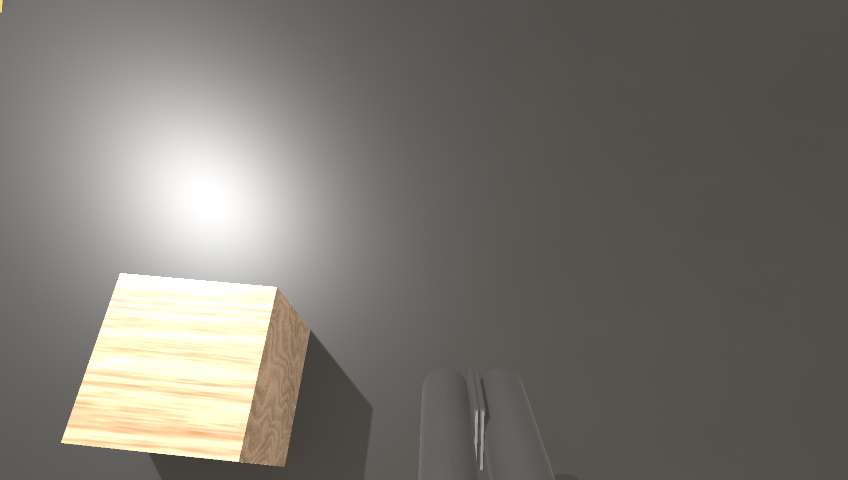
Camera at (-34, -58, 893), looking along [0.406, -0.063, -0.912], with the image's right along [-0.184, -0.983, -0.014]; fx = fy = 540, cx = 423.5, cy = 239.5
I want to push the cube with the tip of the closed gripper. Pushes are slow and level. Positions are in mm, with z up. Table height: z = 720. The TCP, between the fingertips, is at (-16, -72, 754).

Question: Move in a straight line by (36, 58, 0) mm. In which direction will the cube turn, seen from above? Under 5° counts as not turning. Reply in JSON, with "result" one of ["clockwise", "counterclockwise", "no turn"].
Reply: {"result": "counterclockwise"}

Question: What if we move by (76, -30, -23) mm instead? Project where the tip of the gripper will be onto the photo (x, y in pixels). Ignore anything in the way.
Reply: (504, 167)

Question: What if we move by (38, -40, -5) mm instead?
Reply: (576, 239)

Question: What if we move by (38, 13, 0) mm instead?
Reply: (397, 266)

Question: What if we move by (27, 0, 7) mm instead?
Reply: (451, 286)

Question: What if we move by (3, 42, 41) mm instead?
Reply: (251, 388)

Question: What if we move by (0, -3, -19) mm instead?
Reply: (479, 402)
